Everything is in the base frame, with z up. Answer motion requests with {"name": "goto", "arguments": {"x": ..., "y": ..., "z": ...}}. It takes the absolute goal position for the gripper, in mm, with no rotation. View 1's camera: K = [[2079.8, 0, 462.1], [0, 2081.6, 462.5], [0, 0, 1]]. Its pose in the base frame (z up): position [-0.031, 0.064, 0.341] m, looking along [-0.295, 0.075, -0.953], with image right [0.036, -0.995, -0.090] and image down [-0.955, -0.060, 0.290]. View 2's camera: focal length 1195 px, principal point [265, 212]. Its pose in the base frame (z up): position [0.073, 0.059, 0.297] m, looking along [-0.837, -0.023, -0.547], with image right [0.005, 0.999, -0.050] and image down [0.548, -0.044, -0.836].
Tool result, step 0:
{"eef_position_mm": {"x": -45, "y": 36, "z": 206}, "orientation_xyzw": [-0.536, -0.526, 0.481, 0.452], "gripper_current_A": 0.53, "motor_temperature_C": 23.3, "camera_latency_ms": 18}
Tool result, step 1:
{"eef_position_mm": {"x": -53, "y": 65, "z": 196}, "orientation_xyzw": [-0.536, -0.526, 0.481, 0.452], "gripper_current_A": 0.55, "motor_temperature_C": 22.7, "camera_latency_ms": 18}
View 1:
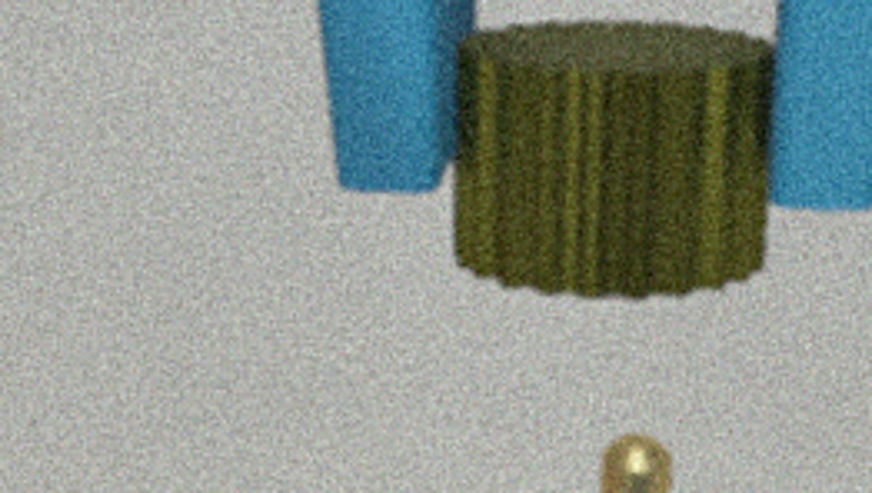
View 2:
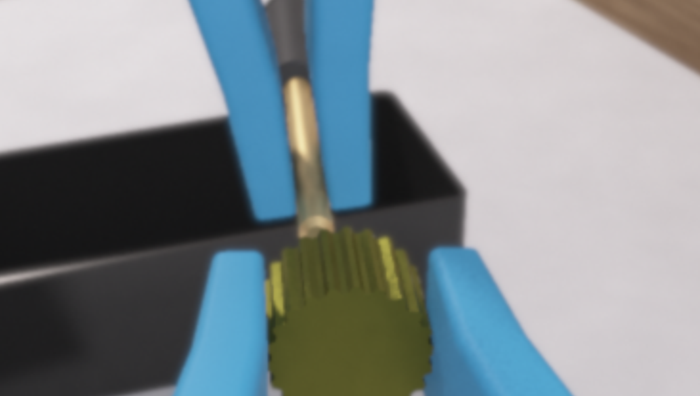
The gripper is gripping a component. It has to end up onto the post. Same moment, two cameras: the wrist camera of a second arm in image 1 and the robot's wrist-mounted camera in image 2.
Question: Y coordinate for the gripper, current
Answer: 65 mm
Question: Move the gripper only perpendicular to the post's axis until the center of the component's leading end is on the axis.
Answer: {"name": "goto", "arguments": {"x": -53, "y": 62, "z": 199}}
